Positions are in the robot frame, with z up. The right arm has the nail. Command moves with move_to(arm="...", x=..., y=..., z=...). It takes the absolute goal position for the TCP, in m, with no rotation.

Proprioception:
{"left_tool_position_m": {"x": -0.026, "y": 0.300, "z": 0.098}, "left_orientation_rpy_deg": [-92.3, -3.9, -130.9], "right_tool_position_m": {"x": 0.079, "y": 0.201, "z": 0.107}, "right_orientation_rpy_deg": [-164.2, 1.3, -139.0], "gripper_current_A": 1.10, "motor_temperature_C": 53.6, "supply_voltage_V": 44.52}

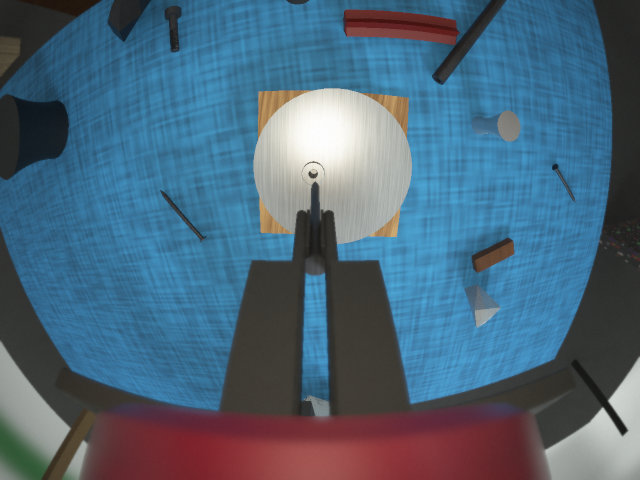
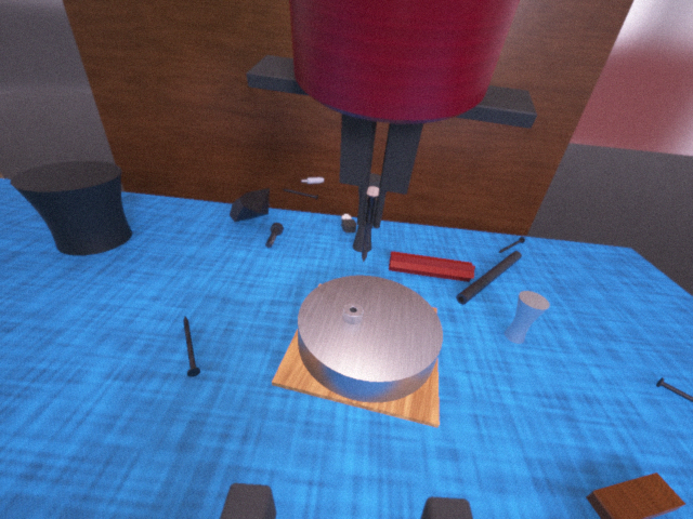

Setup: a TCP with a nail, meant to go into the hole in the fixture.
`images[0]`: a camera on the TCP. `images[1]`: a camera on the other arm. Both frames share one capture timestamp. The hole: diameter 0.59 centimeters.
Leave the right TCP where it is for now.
move_to(arm="right", x=0.079, y=0.201, z=0.107)
